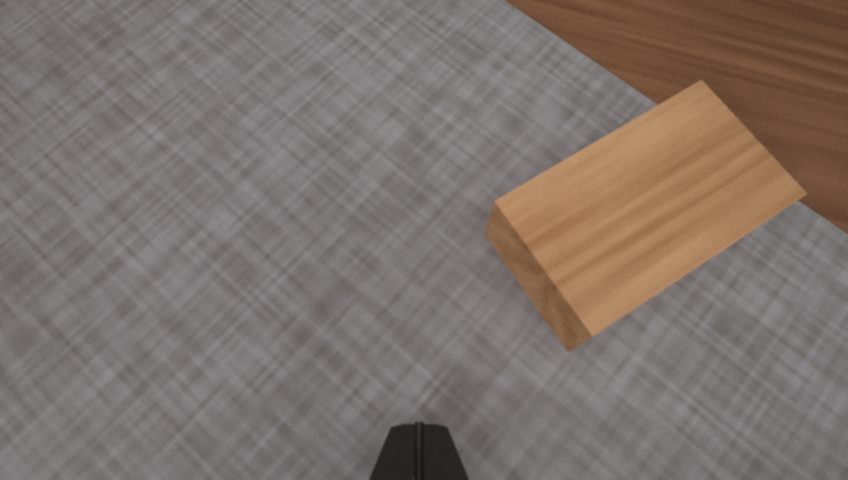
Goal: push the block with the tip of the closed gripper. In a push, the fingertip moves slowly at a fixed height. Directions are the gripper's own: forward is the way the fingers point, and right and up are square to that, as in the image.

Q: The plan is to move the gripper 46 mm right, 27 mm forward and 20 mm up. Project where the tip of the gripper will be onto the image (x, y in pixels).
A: (620, 281)

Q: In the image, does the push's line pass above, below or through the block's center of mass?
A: Below it

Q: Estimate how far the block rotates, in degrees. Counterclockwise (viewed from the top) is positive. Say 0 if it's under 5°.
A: 16

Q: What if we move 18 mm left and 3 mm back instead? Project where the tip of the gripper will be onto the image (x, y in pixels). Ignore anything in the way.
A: (329, 444)
